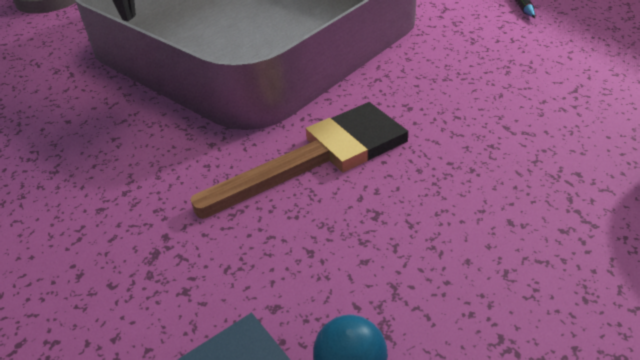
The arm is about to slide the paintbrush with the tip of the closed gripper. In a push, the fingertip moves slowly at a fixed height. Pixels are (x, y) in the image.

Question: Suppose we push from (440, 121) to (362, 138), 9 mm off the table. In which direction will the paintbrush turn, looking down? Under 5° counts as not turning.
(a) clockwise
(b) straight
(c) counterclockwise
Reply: b
